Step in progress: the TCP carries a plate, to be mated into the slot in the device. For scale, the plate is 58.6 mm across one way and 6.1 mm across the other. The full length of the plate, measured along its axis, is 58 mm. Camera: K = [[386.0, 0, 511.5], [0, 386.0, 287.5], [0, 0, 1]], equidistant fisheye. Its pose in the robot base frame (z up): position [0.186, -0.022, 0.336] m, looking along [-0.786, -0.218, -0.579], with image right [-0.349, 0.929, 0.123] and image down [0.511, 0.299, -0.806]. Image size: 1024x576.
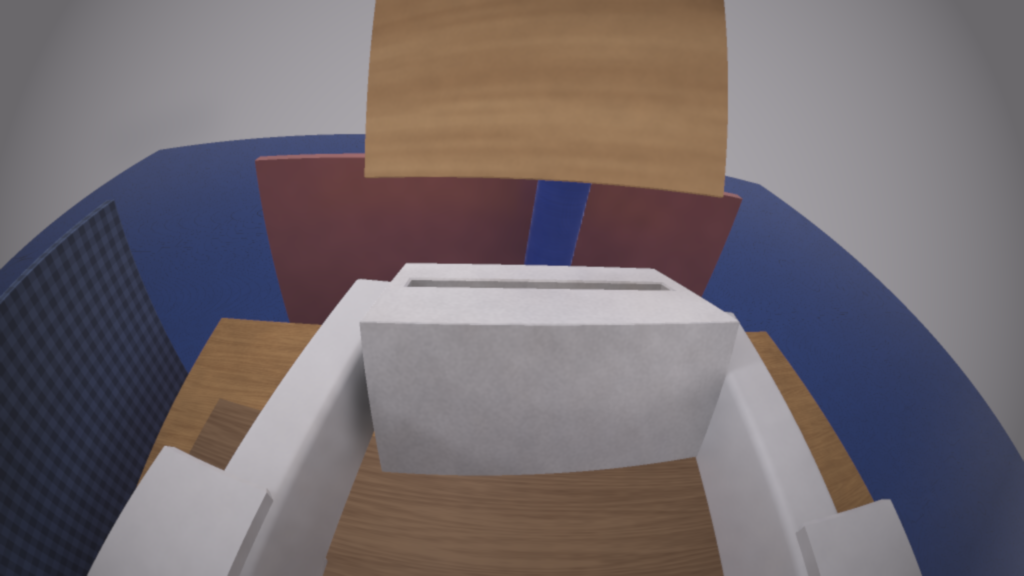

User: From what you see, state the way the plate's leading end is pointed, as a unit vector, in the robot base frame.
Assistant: [0.28, 0.19, -0.94]
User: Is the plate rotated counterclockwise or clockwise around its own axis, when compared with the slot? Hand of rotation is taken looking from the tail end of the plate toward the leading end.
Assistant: Clockwise
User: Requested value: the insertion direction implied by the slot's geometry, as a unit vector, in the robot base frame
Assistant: [0.28, 0.19, -0.94]
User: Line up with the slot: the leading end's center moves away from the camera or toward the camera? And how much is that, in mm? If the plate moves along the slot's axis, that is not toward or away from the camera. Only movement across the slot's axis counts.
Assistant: 20.6 mm away
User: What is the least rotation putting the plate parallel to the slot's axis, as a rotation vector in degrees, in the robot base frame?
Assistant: [0, 0, 0]
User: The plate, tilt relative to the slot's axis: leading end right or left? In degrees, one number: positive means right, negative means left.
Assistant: 0
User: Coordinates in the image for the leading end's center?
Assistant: (524, 179)
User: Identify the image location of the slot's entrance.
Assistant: (545, 284)
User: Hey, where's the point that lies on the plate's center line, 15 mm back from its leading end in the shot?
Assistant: (528, 84)
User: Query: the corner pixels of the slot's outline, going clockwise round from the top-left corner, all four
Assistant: (411, 277), (661, 282), (673, 290), (406, 286)
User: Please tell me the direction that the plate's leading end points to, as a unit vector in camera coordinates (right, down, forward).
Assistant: [-0.04, 0.96, 0.28]
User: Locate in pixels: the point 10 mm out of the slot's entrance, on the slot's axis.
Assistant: (548, 238)
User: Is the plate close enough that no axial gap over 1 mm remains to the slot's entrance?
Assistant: No
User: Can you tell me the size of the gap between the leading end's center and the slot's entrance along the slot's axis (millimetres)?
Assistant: 22.3
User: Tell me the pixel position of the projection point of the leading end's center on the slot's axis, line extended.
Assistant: (551, 180)
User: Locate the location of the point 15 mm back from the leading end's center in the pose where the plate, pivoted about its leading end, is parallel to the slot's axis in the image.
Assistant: (528, 84)
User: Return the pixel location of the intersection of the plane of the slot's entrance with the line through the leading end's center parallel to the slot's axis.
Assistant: (518, 315)
